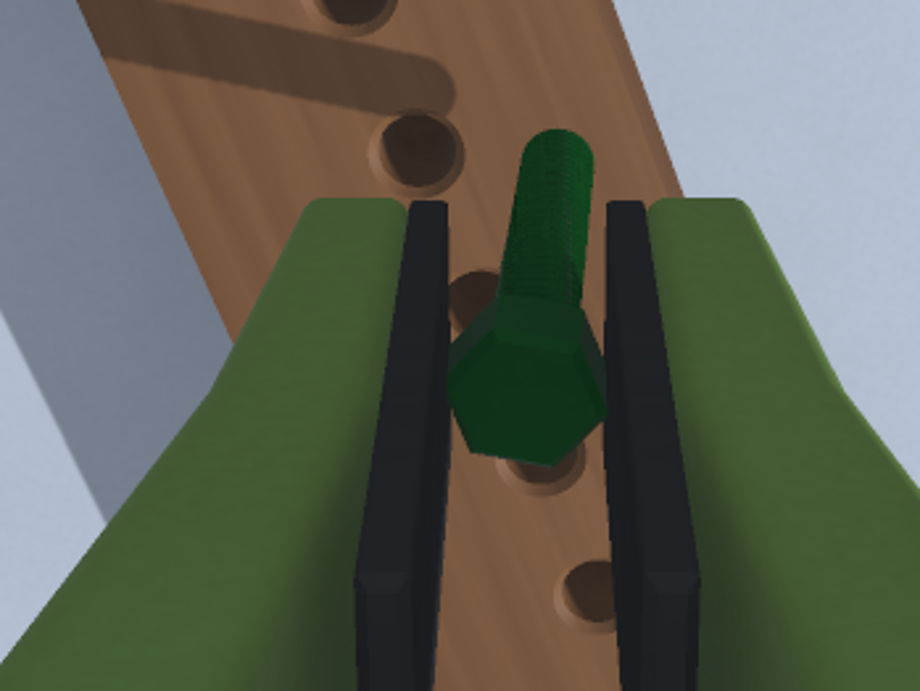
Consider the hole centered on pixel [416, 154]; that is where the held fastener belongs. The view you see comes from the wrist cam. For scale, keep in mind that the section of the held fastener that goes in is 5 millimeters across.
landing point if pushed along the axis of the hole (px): (556, 126)
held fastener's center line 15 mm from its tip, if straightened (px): (562, 254)
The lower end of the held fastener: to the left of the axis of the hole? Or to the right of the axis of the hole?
right
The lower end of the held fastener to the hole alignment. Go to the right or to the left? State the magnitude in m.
0.0096 m left
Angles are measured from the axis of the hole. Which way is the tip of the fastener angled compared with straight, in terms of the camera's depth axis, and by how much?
Toward the camera, 4°
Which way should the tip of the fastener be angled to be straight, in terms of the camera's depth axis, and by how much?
Away from the camera, 4°
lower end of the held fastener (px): (558, 160)
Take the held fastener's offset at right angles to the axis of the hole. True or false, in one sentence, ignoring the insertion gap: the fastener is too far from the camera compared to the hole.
False, it is not too far from the camera.
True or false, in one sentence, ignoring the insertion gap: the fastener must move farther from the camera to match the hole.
True, it must move farther from the camera.
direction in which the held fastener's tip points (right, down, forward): [0.08, -0.37, 0.92]
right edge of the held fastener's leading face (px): (594, 164)
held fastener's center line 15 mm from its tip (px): (542, 270)
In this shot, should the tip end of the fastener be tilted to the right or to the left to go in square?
It should be tilted to the left.
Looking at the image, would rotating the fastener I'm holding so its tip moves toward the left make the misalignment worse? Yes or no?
No
